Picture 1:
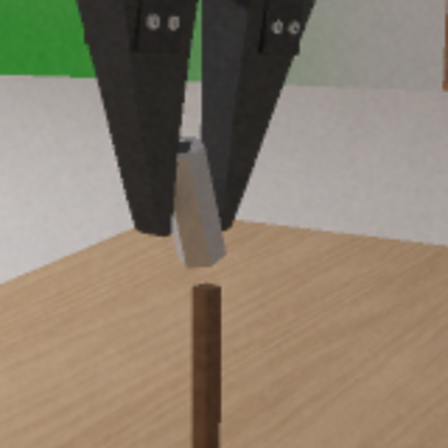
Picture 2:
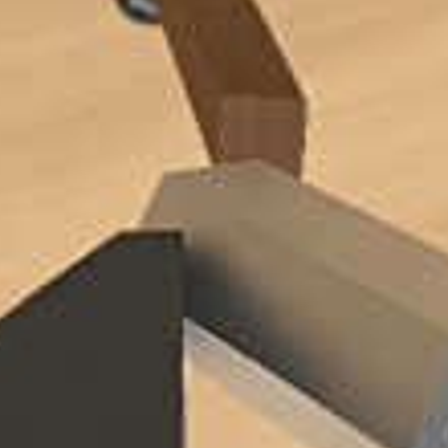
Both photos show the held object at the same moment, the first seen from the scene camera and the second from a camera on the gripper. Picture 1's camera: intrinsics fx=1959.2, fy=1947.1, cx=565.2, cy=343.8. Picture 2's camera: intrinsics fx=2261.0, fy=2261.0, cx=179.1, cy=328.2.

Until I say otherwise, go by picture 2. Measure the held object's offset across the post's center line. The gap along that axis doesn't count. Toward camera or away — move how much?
3.8 mm toward the camera.
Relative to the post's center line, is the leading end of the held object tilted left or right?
left
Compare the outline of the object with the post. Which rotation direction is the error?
Counterclockwise
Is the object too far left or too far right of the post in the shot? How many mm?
Left, 6.2 mm
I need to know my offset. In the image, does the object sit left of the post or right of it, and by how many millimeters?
Left of it, 6.2 mm
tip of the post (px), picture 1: (207,286)
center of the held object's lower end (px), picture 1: (202,256)
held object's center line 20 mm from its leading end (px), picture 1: (190,199)
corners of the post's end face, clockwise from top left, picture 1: (191,286), (206,282), (222,286), (207,290)
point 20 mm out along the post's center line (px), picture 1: (207,220)
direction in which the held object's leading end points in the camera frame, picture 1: [0.07, 0.81, 0.58]
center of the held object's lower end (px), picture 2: (210,252)
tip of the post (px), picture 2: (261,139)
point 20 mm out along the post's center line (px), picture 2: (304,238)
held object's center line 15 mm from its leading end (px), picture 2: (316,316)
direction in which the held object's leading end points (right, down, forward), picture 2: [-0.44, -0.30, 0.85]
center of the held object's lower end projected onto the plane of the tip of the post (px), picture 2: (198,216)
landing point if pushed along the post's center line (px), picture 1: (202,280)
